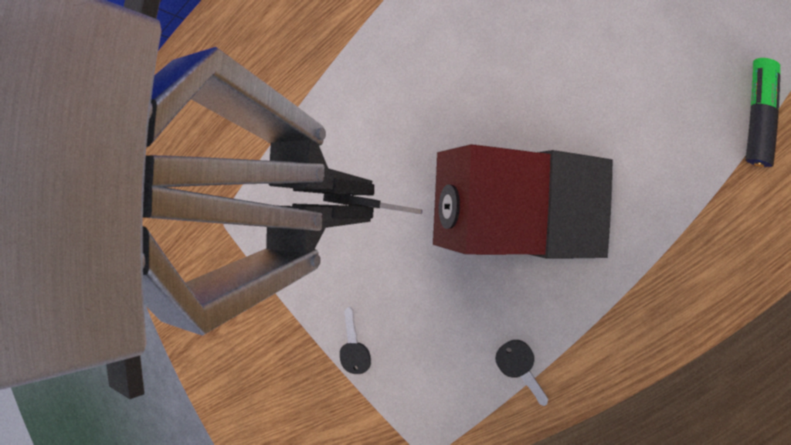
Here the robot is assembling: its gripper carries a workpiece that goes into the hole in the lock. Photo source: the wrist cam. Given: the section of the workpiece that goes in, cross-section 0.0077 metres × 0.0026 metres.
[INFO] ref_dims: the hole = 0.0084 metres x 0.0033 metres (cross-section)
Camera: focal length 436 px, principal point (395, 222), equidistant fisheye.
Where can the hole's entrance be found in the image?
(447, 206)
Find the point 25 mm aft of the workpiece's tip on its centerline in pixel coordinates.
(380, 205)
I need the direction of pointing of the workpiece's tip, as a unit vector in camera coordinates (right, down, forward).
[0.83, 0.11, 0.55]
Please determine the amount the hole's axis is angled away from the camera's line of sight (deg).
66
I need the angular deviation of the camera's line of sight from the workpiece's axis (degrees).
53
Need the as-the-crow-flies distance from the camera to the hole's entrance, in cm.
24.7 cm
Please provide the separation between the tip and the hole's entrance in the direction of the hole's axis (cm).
1.98
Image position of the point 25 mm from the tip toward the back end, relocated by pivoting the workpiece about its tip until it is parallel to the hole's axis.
(374, 210)
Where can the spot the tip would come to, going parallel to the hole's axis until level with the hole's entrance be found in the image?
(455, 213)
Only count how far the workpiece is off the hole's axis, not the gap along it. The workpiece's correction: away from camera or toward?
Away from the camera.
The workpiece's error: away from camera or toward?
Toward the camera.
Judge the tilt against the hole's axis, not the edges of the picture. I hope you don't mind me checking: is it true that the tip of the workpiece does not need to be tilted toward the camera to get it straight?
No
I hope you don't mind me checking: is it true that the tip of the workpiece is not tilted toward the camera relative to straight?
Yes
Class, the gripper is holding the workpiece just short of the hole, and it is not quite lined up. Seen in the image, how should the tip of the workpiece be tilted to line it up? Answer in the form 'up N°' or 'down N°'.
up 6°
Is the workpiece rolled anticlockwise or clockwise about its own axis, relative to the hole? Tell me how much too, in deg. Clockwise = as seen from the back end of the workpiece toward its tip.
Can't tell exactly from this view: probably between 16° clockwise and 16° anticlockwise. I'd look again from closer, or from another side.
